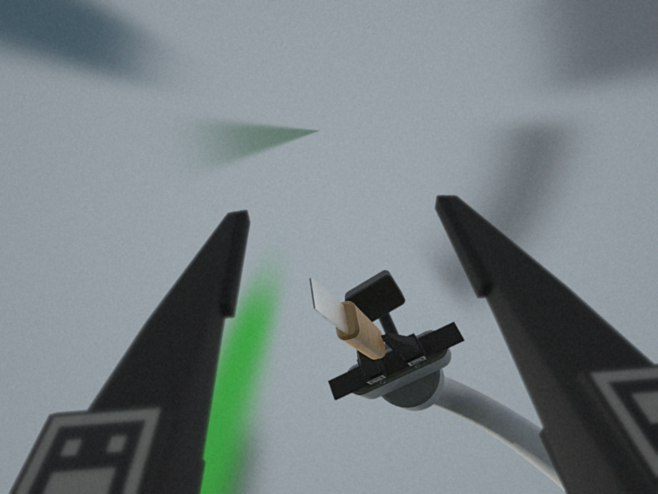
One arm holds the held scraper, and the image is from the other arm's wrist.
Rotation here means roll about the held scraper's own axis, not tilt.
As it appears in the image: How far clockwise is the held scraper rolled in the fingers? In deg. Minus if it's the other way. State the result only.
12
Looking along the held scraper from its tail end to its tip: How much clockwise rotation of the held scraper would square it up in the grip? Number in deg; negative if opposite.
12
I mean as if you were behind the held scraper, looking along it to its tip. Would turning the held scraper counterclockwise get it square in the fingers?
no
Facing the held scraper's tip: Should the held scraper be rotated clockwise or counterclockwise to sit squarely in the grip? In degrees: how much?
12 degrees counterclockwise
